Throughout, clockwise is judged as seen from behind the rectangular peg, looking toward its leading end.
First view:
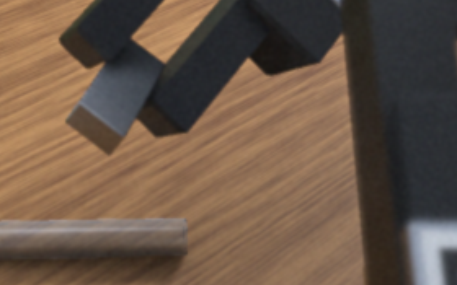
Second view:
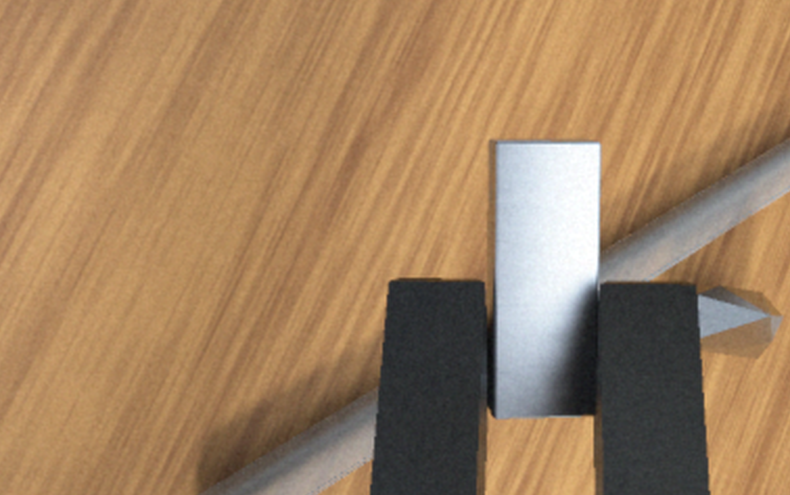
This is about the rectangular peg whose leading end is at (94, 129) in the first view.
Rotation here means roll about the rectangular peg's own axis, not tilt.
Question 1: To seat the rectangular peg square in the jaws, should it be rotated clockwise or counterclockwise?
Counterclockwise
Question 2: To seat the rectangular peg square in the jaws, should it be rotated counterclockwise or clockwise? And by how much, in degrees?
9° counterclockwise
